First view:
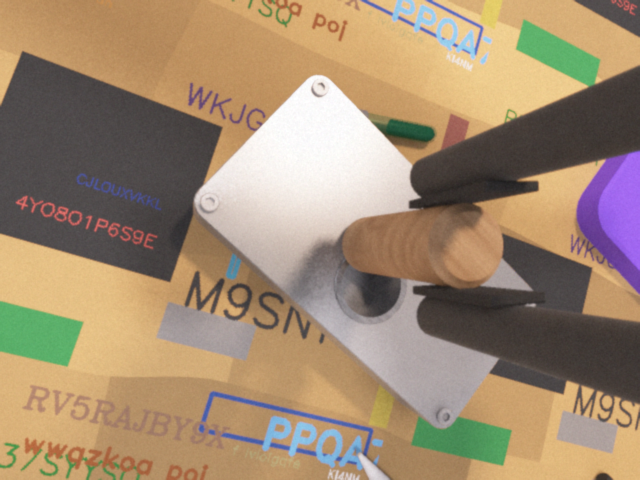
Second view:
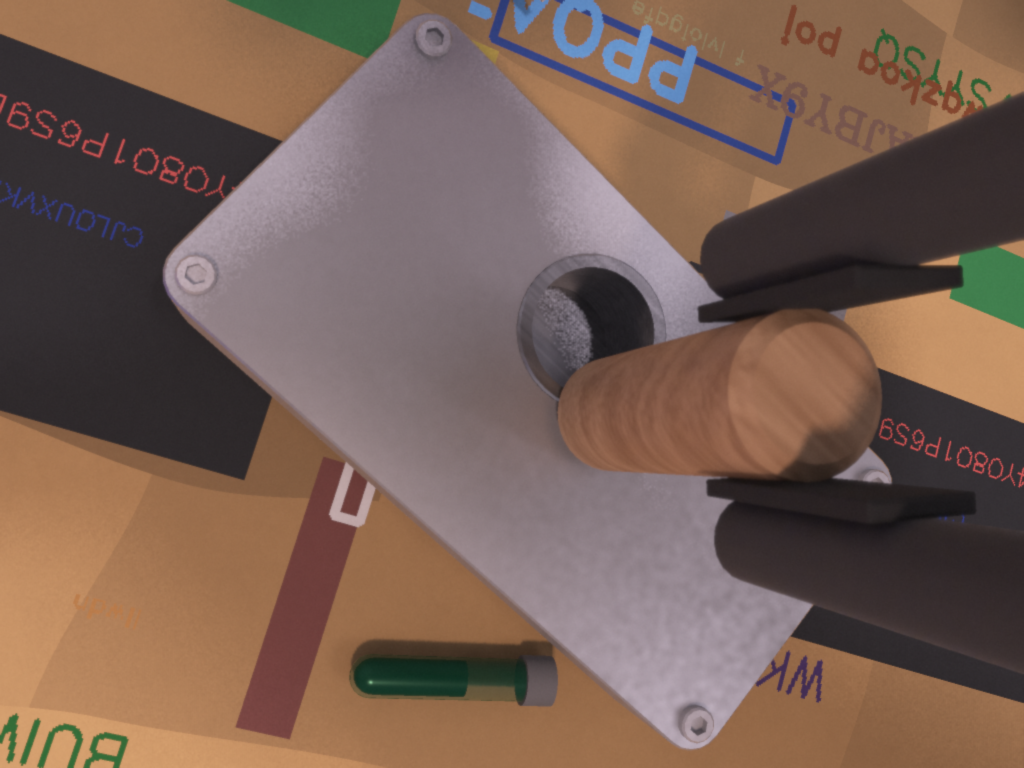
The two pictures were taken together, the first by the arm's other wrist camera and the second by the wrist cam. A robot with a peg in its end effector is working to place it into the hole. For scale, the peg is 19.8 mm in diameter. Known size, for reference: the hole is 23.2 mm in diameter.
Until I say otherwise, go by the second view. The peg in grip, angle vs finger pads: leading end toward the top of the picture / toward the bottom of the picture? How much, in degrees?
2° down
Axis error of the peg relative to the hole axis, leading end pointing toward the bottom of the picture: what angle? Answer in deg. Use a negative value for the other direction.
2
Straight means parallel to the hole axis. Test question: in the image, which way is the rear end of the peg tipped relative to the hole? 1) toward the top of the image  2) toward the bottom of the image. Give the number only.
1
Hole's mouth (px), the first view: (371, 285)
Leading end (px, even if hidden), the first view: (366, 244)
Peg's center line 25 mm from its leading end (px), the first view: (396, 244)
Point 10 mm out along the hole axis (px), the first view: (383, 287)
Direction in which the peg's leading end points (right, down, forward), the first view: [-0.27, 0.00, 0.96]
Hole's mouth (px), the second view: (594, 331)
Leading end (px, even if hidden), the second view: (607, 414)
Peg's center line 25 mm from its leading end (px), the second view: (666, 408)
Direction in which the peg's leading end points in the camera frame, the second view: [-0.27, 0.07, 0.96]
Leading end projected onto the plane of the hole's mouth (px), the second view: (606, 414)
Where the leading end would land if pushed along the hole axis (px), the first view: (366, 244)
